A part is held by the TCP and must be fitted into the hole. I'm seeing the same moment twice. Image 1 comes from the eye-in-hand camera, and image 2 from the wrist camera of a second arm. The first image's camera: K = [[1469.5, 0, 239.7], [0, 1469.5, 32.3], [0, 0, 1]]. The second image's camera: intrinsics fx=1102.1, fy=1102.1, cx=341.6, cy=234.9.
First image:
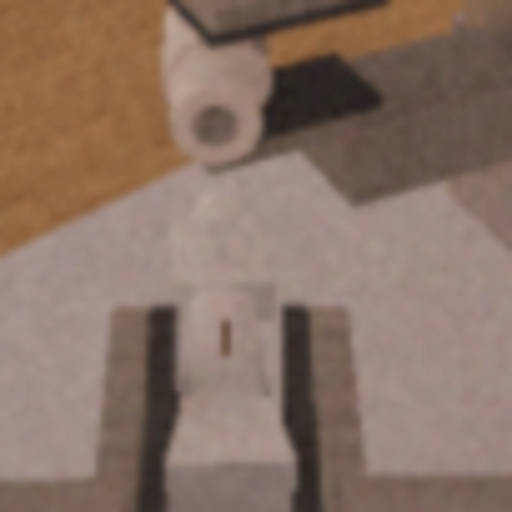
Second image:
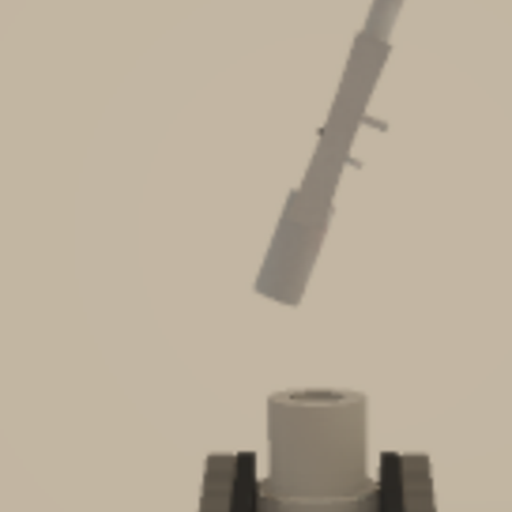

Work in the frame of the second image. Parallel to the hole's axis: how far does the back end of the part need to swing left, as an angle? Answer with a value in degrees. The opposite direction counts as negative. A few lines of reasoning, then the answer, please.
Leading end at [275, 297]
30 mm back along its center line: [371, 44]
If it were straight, that would be at [274, 26]
The difference has a component of 96.9 px right
At about 9.06 px/mm, that's 96.9 / 9.06 = 10.7 mm
Its back end leans asin(10.7 / 30) = 21° that way, so its leading end points left
Final answer: 21

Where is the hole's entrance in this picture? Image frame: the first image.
[215, 126]

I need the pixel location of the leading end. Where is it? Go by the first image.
[217, 212]

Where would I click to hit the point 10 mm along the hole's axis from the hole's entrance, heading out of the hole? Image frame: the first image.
[215, 175]

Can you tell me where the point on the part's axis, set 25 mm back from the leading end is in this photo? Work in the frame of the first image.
[221, 284]

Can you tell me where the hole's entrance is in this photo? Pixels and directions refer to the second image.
[317, 396]

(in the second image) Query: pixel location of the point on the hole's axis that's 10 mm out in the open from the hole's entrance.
[317, 307]

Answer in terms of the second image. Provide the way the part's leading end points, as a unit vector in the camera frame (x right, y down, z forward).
[-0.36, 0.93, 0.04]

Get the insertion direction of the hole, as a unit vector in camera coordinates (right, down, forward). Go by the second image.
[0.00, 1.00, 0.03]

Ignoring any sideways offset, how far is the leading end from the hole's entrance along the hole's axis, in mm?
11.1 mm

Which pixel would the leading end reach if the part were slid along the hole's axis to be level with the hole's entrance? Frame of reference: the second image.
[276, 397]

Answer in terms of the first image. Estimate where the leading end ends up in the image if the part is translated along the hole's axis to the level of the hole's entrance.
[217, 156]

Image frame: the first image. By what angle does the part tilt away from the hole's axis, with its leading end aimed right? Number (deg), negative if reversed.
-1
